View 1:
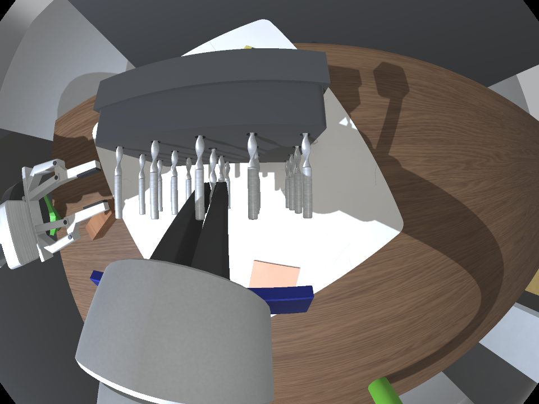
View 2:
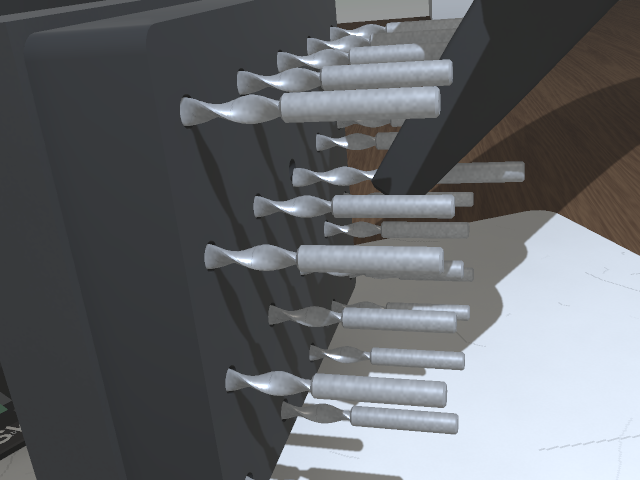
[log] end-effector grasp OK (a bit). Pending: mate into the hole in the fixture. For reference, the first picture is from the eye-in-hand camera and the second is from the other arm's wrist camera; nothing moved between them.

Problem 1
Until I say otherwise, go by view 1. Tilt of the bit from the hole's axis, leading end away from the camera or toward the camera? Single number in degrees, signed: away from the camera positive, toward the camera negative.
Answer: +1
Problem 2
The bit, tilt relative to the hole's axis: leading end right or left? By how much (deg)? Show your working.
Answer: Leading end at (213, 149)
20 mm back along its center line: (213, 177)
If it were straight, that would be at (213, 177)
The difference has a component of 0.1 px left
At about 1.41 px/mm, that's 0.1 / 1.41 = 0.1 mm
Its rear end leans asin(0.1 / 20) = 0° that way
=> 0 deg
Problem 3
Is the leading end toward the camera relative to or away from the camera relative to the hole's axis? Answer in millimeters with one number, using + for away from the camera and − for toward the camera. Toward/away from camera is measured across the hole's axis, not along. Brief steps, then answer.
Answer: View 1: leading end at (213, 149), hole at (212, 148)
View 2: leading end at (293, 177), hole at (292, 170)
Let g be the gap along the axis, d the offset away from view 1's camera, and s the offset to the right in view 1
s ≈ 0.5 mm
In view 1 it looks 0.7 mm out along the axis: 0.97 g + 0.23 d = 0.7
In view 2 it looks 2.0 mm across the axis (down is positive): 1.0 d - 0.04 s = 2.0
Solving: g = 0.2 mm, d = 2.0 mm
=> +2.0
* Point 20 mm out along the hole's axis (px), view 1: (212, 176)
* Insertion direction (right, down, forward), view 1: [-0.02, -1.00, -0.03]
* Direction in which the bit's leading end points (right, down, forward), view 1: [-0.02, -1.00, -0.02]
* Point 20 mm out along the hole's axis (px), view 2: (363, 169)
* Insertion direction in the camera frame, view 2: [-0.97, -0.01, 0.26]
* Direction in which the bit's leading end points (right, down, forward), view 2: [-0.96, 0.00, 0.26]
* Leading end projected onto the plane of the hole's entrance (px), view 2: (293, 177)
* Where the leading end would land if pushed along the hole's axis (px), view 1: (213, 149)
